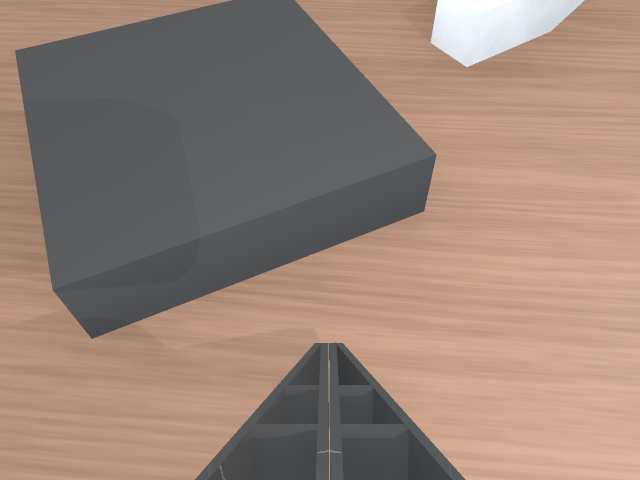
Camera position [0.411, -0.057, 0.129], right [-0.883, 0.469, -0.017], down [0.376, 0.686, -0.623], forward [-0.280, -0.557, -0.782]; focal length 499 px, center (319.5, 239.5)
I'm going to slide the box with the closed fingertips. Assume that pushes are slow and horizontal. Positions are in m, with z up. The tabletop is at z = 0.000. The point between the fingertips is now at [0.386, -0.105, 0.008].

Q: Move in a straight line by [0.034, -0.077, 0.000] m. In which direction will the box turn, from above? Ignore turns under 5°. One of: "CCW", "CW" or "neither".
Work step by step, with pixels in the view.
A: The push goes from [328, 368] to [121, 218].
In the view, it goes mostly left.
The center of mass is at [208, 126]. Projected to the push's height, it's at [210, 137].
The push's line passes below the center of mass.
Pushing left, below the center of mass, turns it clockwise.
Answer: CW
